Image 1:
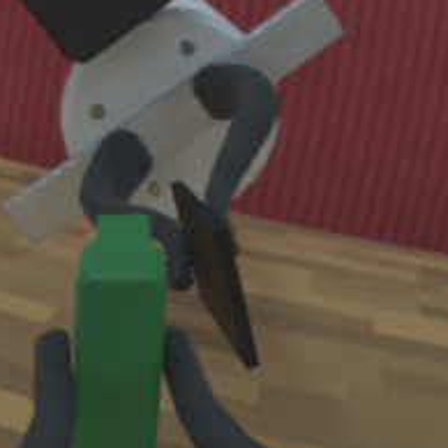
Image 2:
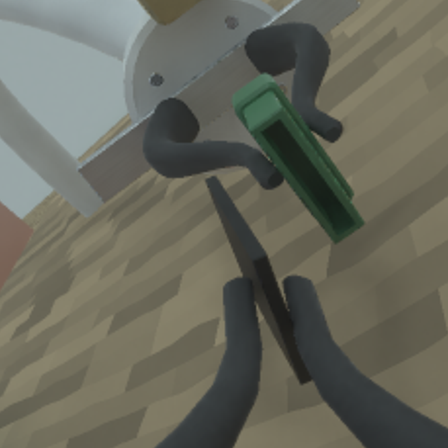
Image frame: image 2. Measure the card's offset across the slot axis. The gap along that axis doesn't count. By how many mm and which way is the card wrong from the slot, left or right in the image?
16.6 mm left
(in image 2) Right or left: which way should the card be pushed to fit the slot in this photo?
It should be pushed to the right.
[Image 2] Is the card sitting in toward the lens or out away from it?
out
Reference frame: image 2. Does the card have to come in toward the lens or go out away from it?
in
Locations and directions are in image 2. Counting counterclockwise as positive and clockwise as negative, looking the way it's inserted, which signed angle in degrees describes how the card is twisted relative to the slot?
-16°
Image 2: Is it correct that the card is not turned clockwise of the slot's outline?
No
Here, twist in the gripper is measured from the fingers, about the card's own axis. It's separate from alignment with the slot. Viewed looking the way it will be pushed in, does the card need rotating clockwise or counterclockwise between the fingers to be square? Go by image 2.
clockwise
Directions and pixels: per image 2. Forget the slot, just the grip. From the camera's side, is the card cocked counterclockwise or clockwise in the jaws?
counterclockwise
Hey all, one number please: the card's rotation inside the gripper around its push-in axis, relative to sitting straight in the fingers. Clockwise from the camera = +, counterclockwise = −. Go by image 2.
-20°
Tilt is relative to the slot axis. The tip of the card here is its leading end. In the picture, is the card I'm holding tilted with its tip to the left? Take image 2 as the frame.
Yes
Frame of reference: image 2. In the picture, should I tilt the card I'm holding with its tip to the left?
No
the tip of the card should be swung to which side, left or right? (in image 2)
right
